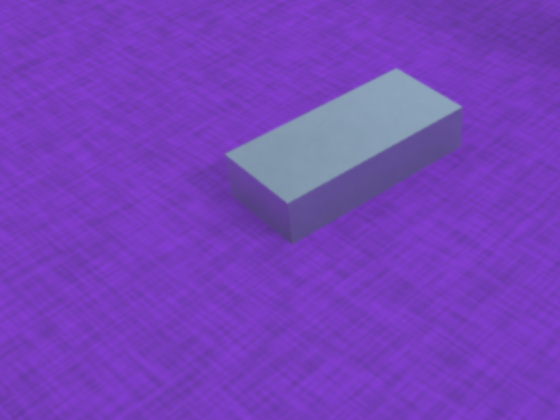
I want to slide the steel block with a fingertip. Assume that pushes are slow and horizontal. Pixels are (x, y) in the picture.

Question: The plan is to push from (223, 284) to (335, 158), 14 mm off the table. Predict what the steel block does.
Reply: It slides along with almost no turn.
